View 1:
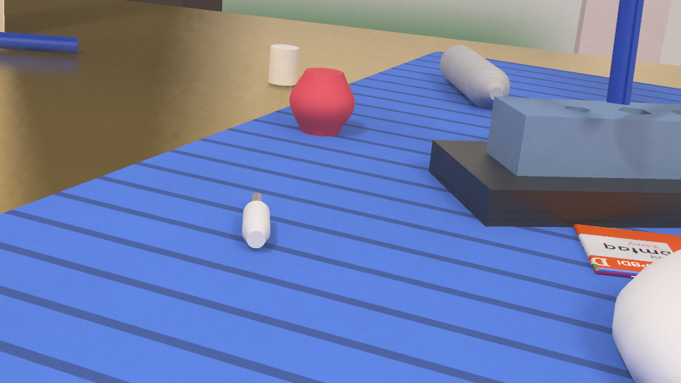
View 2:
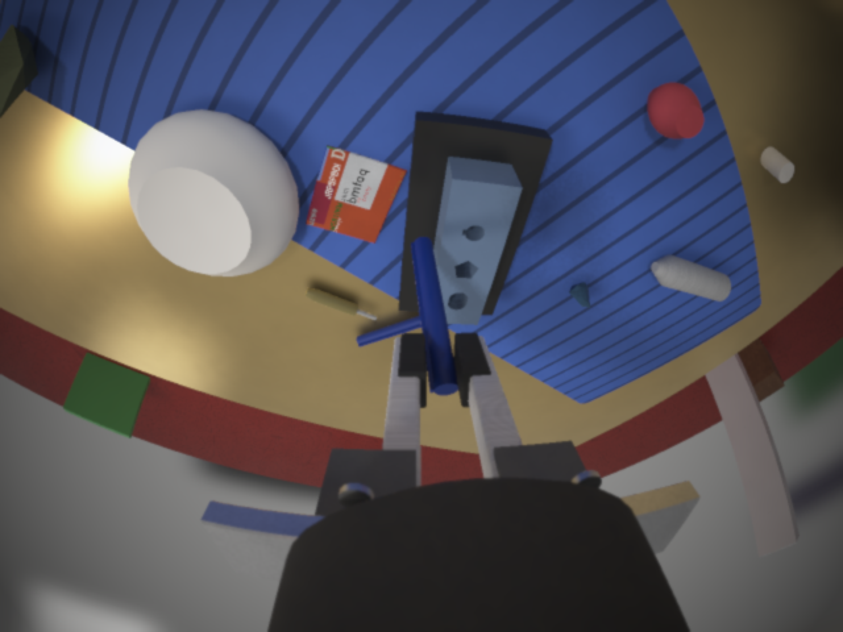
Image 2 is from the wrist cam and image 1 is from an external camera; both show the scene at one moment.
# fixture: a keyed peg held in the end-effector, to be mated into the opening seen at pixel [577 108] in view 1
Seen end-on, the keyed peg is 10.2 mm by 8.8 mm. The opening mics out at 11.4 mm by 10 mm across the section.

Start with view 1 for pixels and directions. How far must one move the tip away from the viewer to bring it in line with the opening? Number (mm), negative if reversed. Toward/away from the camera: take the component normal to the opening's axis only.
22
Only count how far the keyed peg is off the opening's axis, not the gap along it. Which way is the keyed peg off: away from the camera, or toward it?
toward
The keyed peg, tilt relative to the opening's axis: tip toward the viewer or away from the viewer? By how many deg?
toward, 4°
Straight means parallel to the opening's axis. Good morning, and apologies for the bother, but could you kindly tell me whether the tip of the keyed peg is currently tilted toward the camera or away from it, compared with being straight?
Toward
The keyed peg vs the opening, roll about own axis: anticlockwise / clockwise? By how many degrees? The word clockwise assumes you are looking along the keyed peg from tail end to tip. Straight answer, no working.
anticlockwise, 6°
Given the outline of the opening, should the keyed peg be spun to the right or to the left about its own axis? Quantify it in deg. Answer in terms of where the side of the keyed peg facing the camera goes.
left, 6°
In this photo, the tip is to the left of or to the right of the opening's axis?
right
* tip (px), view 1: (618,102)
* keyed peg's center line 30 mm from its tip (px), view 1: (628,23)
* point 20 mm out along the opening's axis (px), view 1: (586,60)
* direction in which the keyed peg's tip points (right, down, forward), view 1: [-0.07, 0.97, 0.22]
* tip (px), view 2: (422,243)
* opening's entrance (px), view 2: (475,233)
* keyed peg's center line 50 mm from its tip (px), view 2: (436,325)
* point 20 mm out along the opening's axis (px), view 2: (480,259)
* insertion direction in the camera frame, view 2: [-0.01, -0.77, 0.64]
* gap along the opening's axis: 9 mm
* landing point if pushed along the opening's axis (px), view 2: (422,232)
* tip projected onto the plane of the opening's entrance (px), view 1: (613,125)
